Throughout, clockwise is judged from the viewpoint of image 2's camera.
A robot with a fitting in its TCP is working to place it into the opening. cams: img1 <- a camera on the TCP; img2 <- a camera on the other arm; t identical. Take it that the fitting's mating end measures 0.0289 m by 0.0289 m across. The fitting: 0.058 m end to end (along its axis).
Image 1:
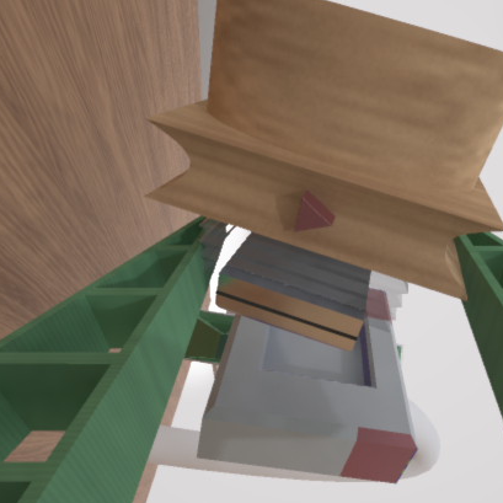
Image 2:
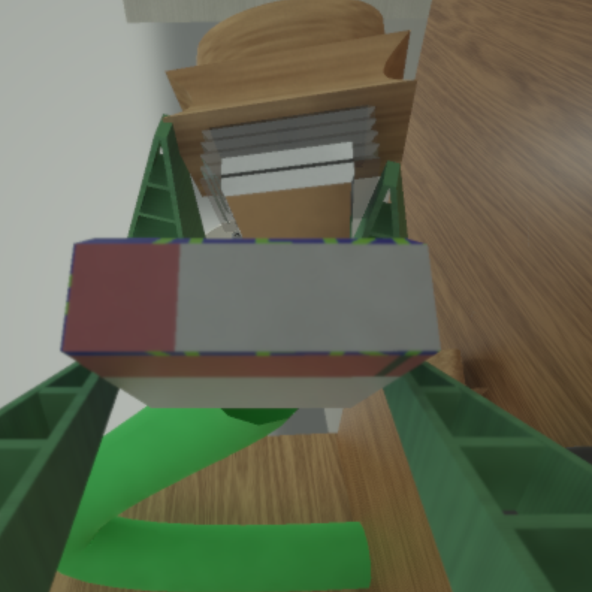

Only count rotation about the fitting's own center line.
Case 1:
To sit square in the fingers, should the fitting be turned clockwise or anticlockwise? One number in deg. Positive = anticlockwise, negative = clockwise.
-11
